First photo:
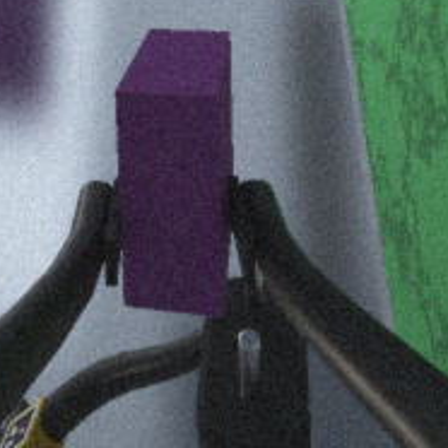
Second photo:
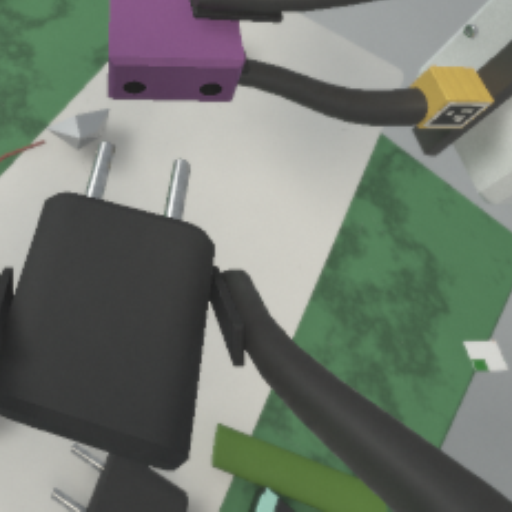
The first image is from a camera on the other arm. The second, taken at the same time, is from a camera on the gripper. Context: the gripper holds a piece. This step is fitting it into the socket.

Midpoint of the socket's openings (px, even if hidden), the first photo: [194, 257]
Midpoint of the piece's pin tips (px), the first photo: [250, 293]
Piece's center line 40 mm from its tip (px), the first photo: [256, 419]
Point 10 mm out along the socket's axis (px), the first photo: [195, 302]
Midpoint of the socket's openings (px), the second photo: [172, 88]
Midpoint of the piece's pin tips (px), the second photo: [144, 153]
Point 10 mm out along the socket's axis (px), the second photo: [174, 124]
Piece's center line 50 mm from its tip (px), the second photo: [92, 386]
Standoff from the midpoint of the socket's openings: 12 mm
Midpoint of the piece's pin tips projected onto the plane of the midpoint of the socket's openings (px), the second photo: [143, 110]
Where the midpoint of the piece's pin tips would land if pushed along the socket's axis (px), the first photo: [249, 241]
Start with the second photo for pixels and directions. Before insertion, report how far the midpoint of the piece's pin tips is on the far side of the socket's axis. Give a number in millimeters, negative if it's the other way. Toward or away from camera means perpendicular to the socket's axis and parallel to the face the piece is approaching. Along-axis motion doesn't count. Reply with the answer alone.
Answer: 10
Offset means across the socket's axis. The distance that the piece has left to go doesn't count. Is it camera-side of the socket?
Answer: No.
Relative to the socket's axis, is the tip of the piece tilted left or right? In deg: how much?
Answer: Right, 13 degrees
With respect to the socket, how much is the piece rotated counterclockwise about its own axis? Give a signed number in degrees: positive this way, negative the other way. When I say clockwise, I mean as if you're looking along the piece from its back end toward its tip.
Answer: 0
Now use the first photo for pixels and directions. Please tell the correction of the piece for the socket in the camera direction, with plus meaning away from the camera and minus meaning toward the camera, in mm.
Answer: -5 mm
